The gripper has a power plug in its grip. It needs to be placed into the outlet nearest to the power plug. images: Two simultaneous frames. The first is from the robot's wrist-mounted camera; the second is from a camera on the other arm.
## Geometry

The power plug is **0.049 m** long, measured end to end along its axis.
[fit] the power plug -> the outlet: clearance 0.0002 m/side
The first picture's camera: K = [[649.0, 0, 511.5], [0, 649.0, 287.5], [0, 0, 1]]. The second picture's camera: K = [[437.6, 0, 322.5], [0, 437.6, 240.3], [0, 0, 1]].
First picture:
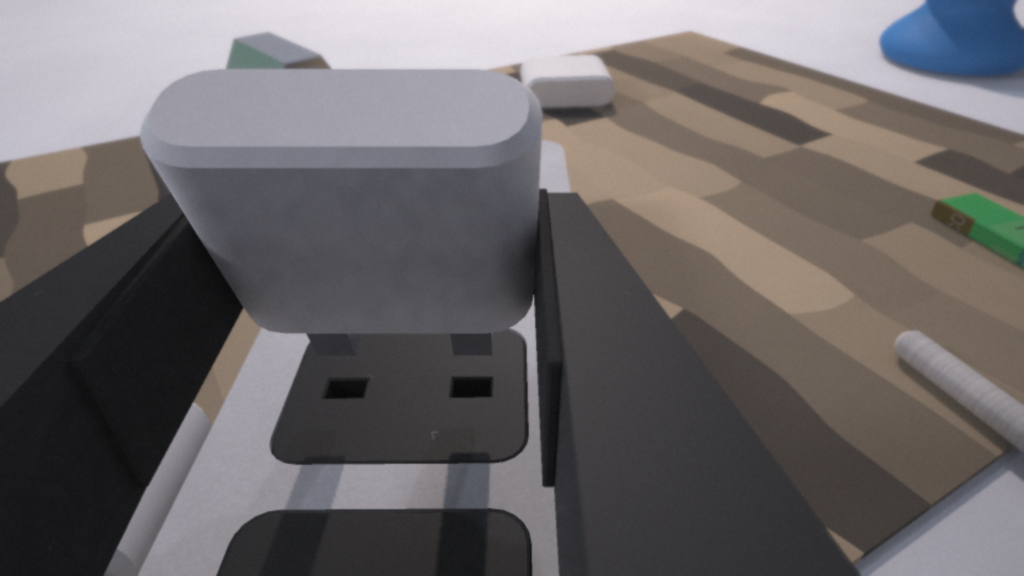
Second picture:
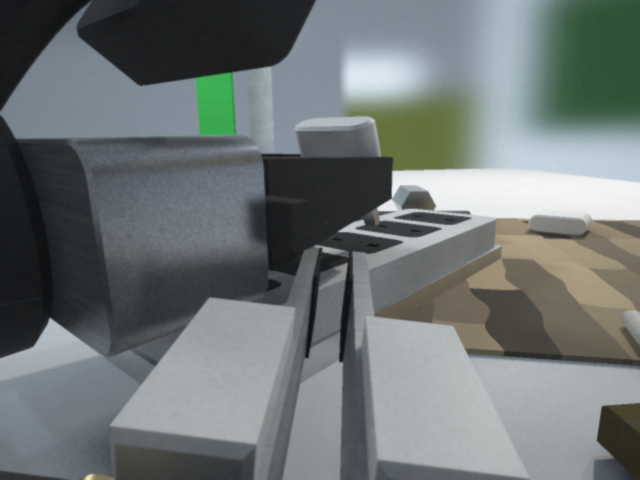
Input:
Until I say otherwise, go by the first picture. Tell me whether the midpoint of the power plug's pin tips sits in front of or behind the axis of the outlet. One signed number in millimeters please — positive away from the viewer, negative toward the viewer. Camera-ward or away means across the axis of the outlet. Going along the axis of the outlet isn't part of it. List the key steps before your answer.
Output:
The first picture: tip at [406, 346], outlet at [408, 387]
The second picture: tip at [353, 221], outlet at [353, 241]
Let g be the gap along the axis, d the offset away from the first picture's camera, and s the offset to the right in the first picture
s ≈ 0.6 mm
In the first picture it looks 6.7 mm out along the axis: 0.73 g + 0.69 d = 6.7
In the second picture it looks 9.9 mm out along the axis: 0.97 g + 0.21 d - 0.09 s = 9.9
Solving: g = 10.6 mm, d = -1.5 mm
Answer: -1.5
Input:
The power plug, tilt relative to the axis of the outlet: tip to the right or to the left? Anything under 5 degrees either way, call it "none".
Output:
none
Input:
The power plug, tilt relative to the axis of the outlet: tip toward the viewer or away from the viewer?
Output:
away
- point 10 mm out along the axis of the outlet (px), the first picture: [402, 343]
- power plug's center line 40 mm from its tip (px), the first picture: [358, 172]
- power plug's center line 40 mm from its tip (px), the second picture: [336, 142]
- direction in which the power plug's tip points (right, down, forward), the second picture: [0.23, 0.85, 0.47]
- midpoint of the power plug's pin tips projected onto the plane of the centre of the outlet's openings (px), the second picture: [353, 242]
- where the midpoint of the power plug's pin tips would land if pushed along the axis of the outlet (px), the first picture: [412, 392]
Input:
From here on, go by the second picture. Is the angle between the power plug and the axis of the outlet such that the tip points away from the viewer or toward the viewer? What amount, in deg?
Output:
away, 17 degrees
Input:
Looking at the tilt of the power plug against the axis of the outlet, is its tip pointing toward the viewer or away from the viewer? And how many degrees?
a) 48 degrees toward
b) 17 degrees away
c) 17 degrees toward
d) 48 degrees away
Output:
b
